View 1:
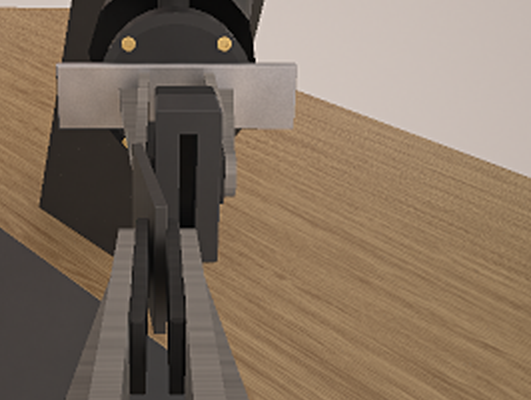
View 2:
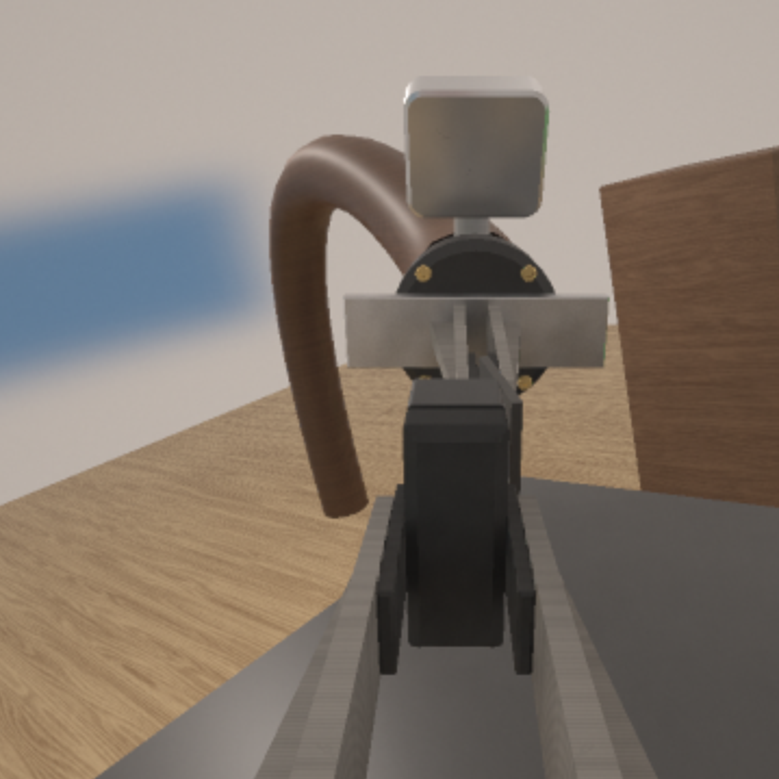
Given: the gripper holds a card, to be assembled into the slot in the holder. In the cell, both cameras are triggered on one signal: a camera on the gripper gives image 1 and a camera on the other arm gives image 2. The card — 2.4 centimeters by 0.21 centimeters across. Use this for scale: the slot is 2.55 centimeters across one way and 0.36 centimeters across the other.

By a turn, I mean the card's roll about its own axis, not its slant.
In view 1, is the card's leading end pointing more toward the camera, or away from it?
away
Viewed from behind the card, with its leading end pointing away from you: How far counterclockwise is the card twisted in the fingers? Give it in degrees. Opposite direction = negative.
0
